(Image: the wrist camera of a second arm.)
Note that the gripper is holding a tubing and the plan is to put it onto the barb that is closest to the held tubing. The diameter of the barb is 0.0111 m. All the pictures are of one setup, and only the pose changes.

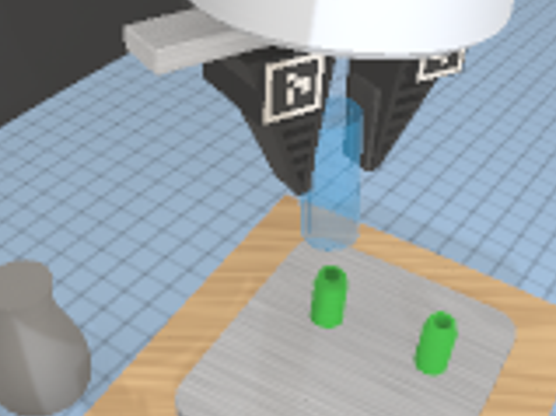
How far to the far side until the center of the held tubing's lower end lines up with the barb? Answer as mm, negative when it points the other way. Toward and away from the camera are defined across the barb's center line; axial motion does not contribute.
-0.8

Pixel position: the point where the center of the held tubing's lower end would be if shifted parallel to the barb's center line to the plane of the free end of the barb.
[324, 272]

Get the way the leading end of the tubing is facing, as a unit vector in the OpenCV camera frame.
[0.07, 0.62, 0.78]

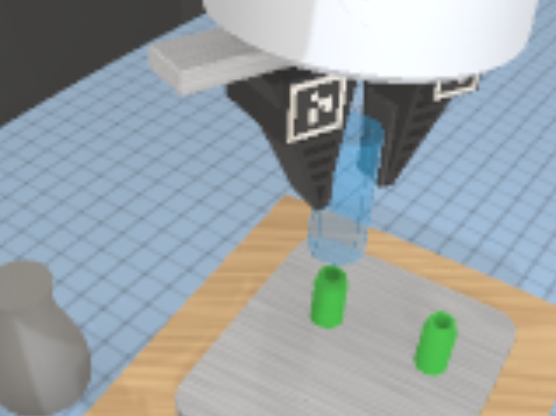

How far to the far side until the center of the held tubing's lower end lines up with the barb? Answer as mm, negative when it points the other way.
0.0

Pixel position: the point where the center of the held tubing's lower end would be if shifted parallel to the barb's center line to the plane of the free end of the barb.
[332, 274]

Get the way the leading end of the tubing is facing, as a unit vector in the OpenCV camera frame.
[-0.03, 0.61, 0.79]
